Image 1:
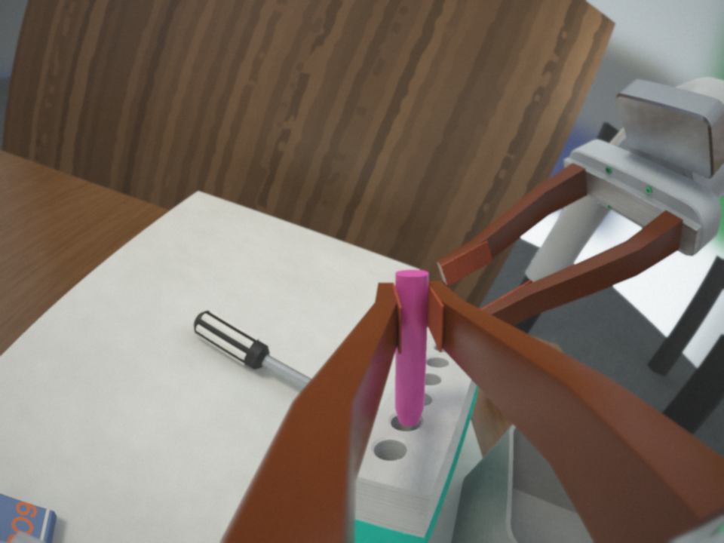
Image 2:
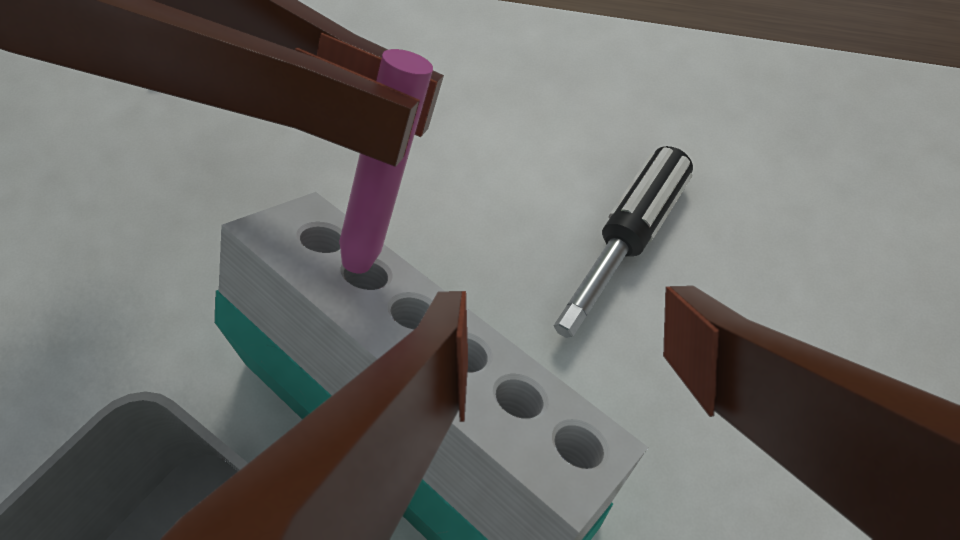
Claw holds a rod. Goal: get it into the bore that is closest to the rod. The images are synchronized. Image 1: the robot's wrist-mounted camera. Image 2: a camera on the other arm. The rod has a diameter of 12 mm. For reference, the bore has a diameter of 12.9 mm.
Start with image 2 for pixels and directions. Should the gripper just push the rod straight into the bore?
No. Swing the rod's rear end 2 degrees left, pivoting on its tip. Shift the rod 3.4 mm right. Then slide it straight in.
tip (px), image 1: (408, 420)
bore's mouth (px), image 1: (405, 420)
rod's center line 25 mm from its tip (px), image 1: (410, 368)
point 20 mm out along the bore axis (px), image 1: (407, 381)
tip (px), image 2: (356, 263)
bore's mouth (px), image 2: (366, 272)
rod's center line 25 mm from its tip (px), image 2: (374, 192)
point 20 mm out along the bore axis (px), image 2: (378, 216)
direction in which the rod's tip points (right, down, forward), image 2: [-0.30, 0.74, 0.60]
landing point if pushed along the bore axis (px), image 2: (354, 269)
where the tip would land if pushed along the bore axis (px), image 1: (408, 425)

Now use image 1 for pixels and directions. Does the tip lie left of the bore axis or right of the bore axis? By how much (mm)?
1.3 mm right

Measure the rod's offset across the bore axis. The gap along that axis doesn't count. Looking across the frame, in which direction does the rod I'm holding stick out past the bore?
To the right.
